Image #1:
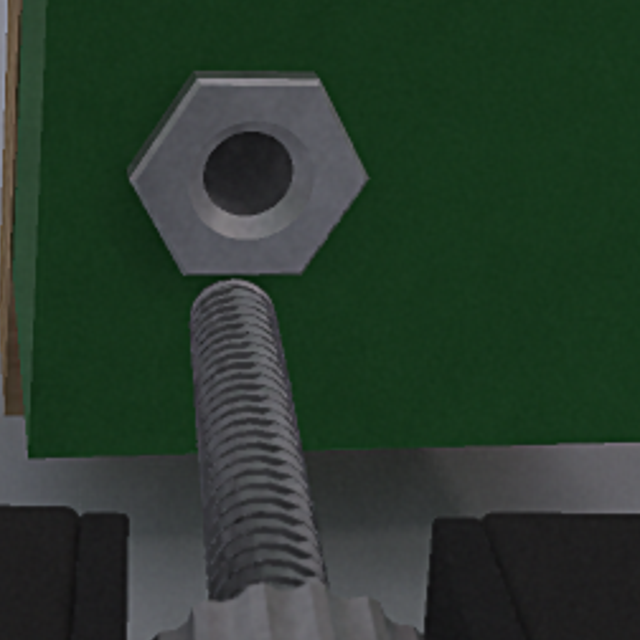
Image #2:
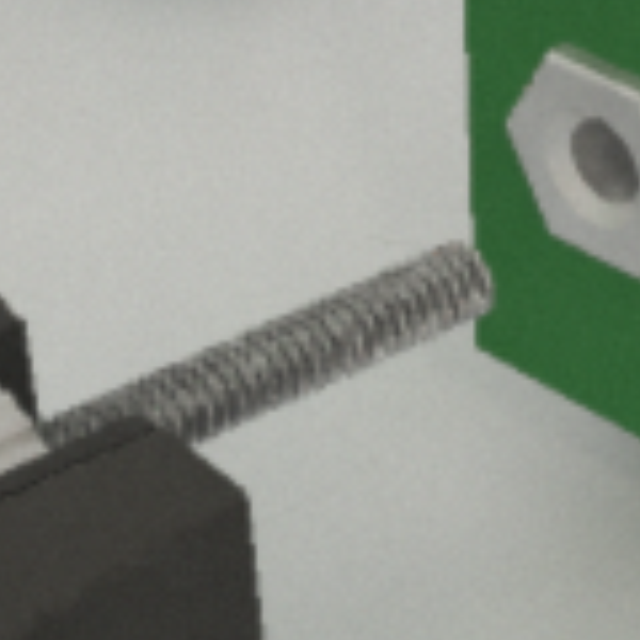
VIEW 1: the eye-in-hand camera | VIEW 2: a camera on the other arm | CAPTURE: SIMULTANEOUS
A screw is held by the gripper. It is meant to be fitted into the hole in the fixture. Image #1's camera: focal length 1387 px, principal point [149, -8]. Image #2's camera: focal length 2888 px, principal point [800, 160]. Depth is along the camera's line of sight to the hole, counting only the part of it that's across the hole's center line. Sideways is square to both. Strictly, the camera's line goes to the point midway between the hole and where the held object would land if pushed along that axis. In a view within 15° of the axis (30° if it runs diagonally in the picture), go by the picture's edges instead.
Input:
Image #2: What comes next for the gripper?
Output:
Swing the screw's back end 5° down in the image and 5° toward the camera, pivoting on its tip. Move the screw 0.23 cm up in the image and 0.61 cm toward the camera. Then push it straight in.
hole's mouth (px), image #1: [251, 181]
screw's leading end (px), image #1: [232, 316]
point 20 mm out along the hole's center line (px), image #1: [319, 312]
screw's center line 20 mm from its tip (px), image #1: [255, 492]
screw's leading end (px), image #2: [471, 276]
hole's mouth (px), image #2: [592, 168]
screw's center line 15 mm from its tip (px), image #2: [296, 354]
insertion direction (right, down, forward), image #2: [0.64, -0.39, 0.66]
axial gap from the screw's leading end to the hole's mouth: 0.97 cm
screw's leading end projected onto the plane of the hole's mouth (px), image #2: [564, 221]
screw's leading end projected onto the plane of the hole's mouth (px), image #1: [207, 253]
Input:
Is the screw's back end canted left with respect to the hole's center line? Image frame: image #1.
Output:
yes
